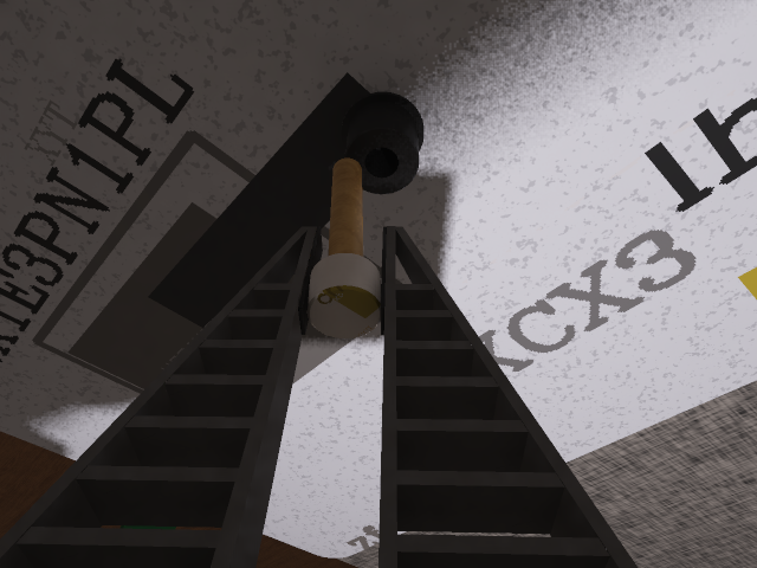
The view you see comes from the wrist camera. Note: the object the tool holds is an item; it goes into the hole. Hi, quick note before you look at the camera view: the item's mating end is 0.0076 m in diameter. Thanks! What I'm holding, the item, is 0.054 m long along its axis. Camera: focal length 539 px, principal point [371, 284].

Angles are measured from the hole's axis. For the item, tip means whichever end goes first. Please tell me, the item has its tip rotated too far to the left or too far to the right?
Too far to the left.
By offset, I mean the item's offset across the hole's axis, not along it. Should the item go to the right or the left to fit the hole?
It should go to the right.
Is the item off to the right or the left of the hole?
It's off to the left.
